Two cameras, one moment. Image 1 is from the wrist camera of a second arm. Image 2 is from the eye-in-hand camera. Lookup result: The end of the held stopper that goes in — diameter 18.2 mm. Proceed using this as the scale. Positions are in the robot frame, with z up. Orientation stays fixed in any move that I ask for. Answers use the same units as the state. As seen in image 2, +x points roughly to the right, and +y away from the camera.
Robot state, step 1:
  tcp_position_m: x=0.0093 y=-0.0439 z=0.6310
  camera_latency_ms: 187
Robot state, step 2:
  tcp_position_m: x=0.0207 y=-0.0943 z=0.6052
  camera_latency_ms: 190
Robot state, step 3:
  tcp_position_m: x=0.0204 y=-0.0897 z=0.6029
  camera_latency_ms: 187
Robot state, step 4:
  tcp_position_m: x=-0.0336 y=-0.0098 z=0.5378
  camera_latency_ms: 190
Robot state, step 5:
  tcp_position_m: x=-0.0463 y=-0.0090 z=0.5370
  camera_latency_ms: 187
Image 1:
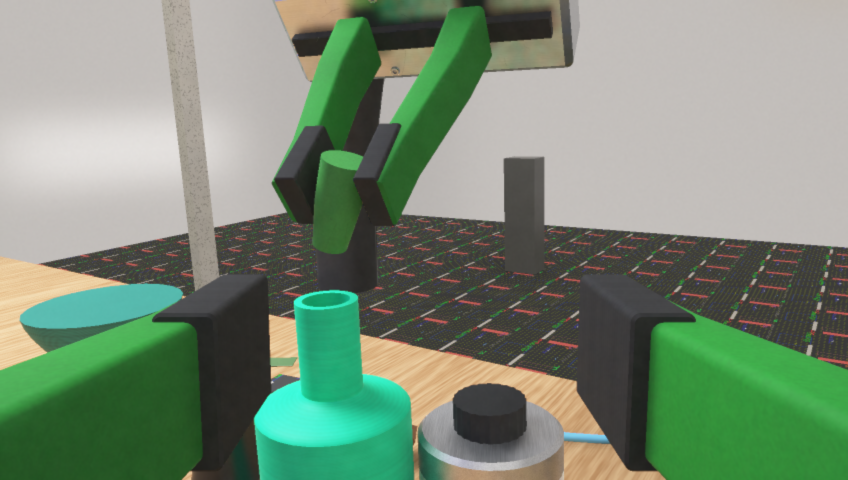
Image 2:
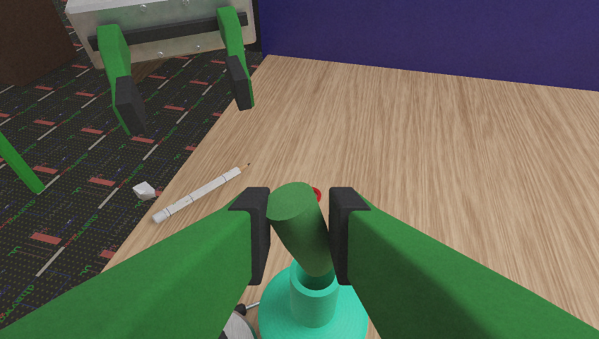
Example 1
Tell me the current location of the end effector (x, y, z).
x=-0.0463 y=-0.0090 z=0.5370

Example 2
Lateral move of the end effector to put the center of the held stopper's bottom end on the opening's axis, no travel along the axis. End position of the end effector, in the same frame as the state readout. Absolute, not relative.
x=-0.0465 y=-0.0021 z=0.5370

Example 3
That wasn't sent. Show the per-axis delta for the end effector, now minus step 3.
x=-0.0667 y=0.0807 z=-0.0659
